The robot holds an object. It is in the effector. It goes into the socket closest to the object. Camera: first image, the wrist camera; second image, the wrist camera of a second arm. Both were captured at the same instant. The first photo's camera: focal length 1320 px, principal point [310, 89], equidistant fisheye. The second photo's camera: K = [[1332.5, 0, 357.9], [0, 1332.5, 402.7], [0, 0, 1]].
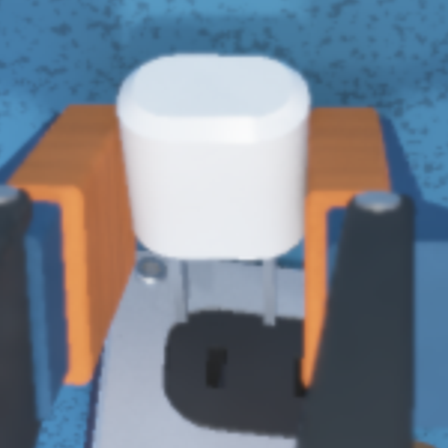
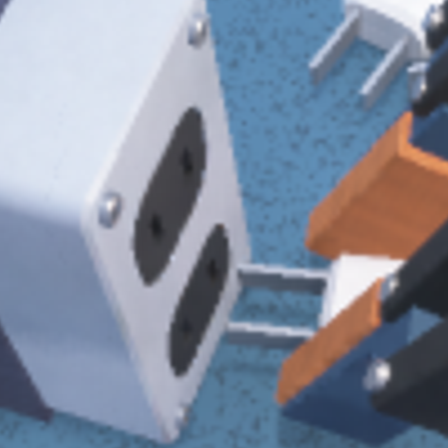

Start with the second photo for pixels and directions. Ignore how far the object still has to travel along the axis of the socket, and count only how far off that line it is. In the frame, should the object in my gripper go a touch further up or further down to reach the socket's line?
down
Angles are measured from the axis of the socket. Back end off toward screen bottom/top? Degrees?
Toward screen top, 10°
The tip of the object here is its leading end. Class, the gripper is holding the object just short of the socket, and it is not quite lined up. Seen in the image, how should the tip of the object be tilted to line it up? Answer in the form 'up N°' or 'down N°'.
up 10°
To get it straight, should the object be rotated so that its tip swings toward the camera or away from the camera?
Away from the camera
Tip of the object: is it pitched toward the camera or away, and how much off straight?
Toward, 4°
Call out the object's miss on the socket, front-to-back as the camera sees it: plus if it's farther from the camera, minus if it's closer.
+10 mm
